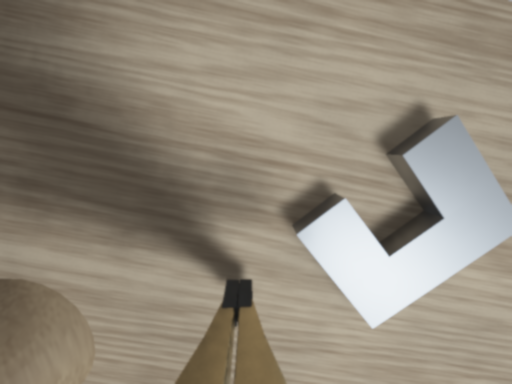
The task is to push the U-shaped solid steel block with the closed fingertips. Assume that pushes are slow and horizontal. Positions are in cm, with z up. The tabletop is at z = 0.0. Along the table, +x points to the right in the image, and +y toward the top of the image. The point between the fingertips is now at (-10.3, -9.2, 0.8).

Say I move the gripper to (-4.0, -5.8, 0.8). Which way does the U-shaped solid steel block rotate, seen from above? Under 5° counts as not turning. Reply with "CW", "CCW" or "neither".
CW

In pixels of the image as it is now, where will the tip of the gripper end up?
(360, 226)

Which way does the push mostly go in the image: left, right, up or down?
right

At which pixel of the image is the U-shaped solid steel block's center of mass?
(405, 231)

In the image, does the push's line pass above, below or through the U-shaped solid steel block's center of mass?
Above it

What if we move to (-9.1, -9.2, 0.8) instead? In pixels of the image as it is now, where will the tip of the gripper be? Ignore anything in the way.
(261, 287)

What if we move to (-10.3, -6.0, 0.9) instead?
(238, 231)

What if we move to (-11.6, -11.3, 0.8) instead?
(216, 322)

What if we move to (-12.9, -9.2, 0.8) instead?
(190, 288)

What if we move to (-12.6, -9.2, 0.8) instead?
(195, 288)
